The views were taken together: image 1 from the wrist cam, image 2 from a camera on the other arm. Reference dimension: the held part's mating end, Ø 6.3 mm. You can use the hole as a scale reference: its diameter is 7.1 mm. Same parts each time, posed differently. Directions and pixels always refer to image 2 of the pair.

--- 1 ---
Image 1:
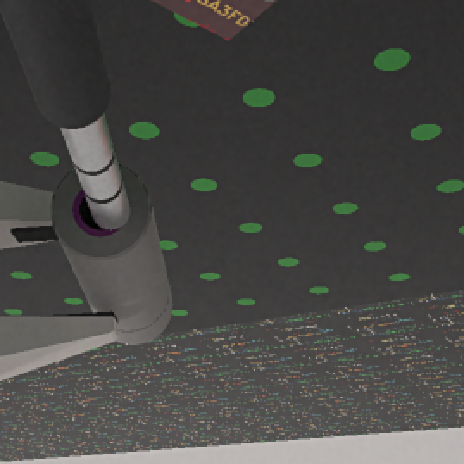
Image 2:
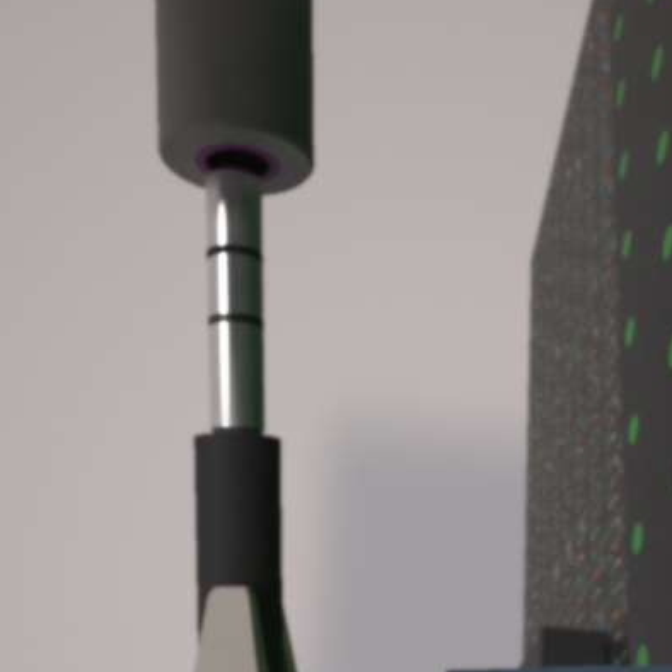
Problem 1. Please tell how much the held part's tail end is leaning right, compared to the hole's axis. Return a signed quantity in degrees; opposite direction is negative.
0
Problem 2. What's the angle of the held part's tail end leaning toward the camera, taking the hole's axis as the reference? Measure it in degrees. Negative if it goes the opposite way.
0
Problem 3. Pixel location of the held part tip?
(233,174)
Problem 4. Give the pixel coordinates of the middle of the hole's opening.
(237,164)

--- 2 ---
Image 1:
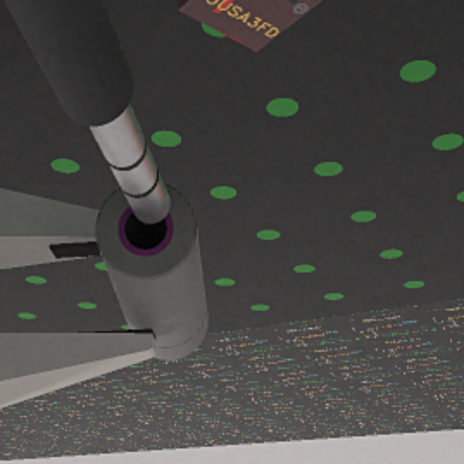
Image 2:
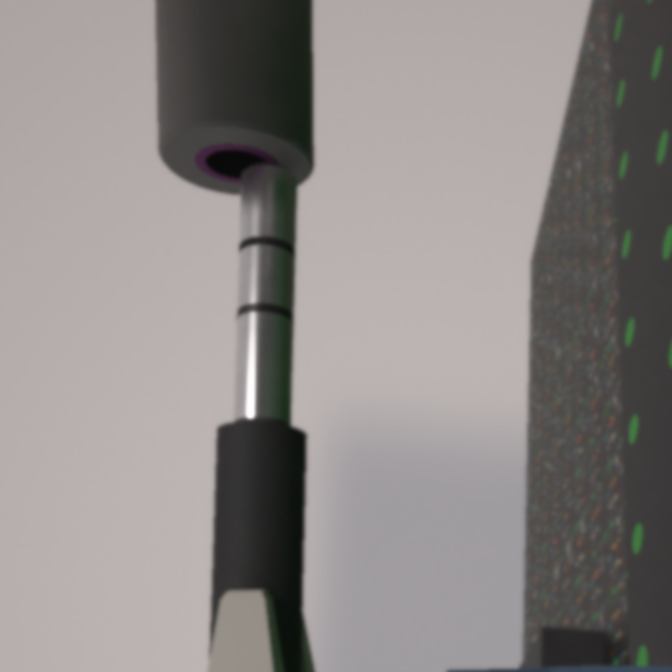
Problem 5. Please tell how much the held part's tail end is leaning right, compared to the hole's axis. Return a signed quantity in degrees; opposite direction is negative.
-2
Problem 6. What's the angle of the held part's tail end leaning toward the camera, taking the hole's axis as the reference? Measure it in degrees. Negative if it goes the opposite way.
+7
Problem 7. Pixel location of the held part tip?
(269,173)
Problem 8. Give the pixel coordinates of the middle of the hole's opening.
(237,164)

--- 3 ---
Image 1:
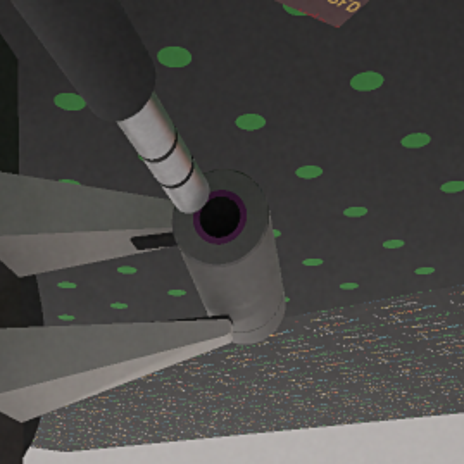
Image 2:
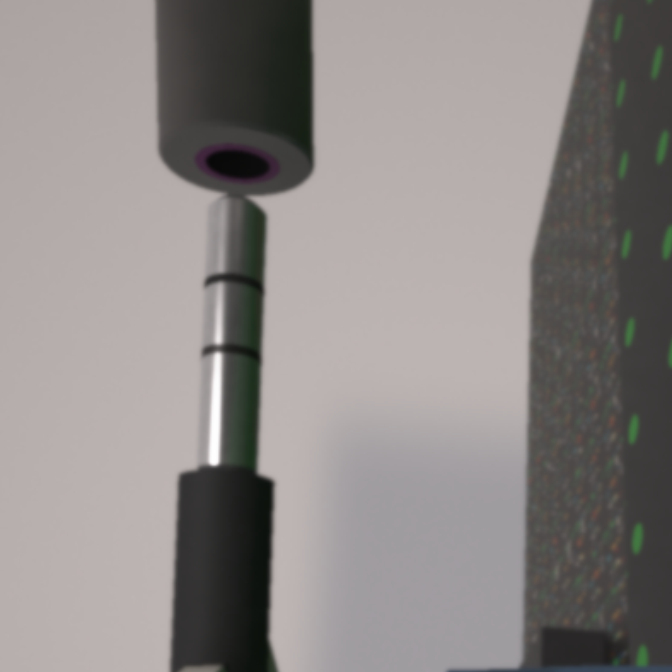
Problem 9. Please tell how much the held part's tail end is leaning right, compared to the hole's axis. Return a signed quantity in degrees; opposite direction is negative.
-3
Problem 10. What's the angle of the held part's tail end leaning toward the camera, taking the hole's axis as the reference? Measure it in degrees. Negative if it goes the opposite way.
+7
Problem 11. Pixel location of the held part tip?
(237,206)
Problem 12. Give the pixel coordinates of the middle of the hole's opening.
(237,164)

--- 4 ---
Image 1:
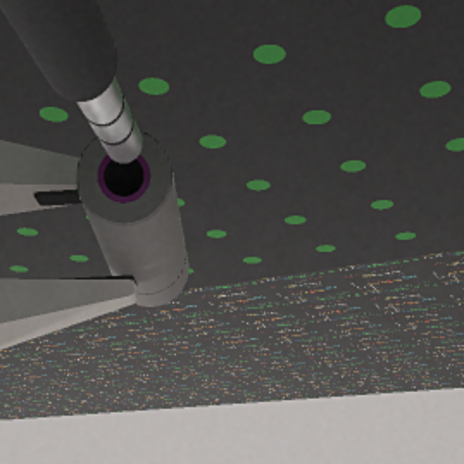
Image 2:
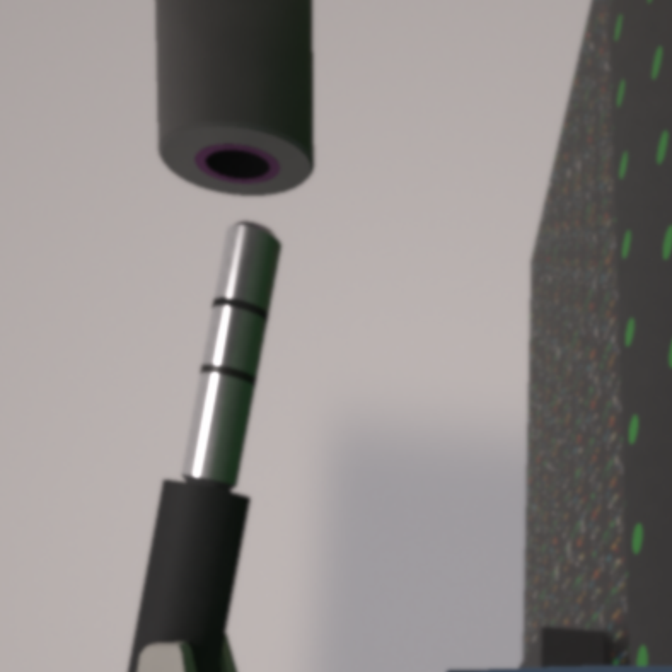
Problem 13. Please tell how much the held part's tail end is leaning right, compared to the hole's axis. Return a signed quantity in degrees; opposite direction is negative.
-11
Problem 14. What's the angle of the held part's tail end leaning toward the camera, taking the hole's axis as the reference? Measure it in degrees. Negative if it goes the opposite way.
0
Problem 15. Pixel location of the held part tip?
(255,230)
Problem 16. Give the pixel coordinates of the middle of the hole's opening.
(237,164)

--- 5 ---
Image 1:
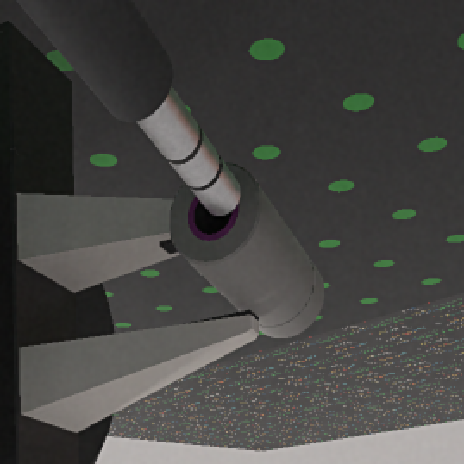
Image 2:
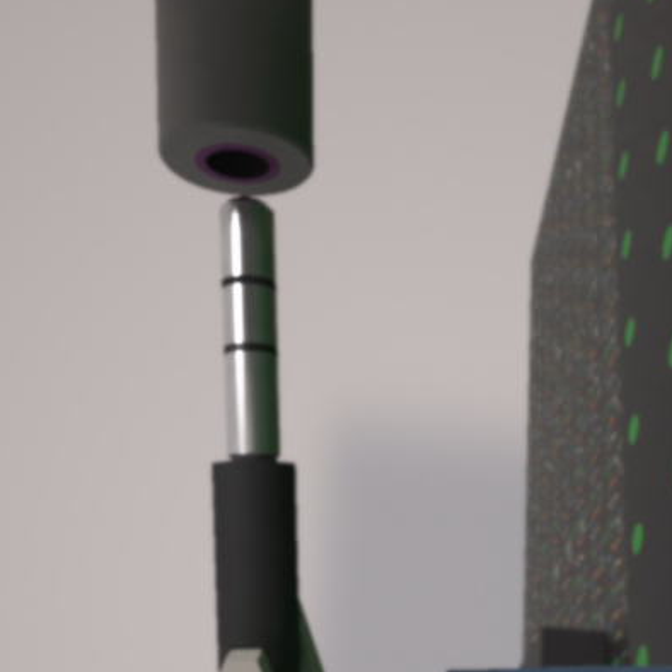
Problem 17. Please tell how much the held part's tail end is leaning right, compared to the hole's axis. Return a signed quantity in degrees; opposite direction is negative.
+1
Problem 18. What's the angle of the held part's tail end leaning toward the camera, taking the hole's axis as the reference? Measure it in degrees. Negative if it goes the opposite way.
-1
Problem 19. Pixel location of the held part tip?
(246,204)
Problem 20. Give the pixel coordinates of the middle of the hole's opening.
(237,164)
